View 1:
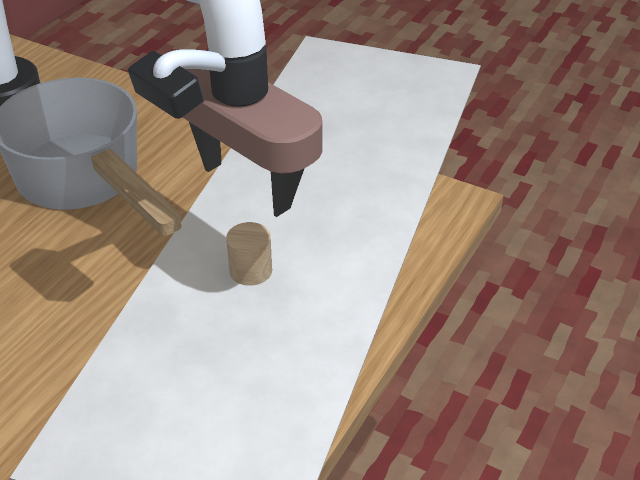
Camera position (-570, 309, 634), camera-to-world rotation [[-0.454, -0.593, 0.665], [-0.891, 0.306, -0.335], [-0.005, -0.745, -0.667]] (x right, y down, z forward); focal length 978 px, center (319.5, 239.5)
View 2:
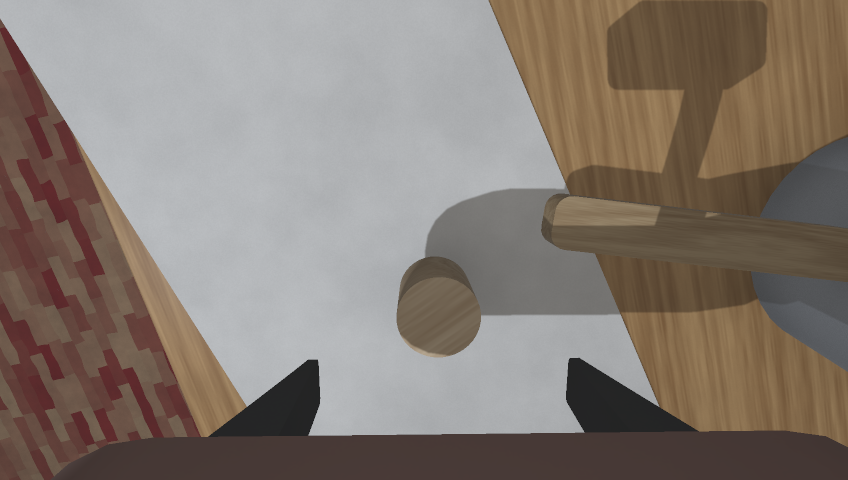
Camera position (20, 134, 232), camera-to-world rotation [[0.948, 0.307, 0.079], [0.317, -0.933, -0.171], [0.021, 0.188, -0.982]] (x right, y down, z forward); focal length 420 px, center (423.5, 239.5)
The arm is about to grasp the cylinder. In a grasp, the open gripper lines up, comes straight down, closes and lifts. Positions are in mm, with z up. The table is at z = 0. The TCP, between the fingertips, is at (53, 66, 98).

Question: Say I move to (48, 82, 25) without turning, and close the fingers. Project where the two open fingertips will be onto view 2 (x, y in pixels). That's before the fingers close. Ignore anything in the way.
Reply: (350, 277) and (518, 277)

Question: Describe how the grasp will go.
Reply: It's held firmly, and lifts cleanly.

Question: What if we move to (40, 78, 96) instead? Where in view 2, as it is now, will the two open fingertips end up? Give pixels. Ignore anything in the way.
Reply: (291, 338) and (541, 336)

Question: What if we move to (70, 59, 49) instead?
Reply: (373, 350) and (557, 349)
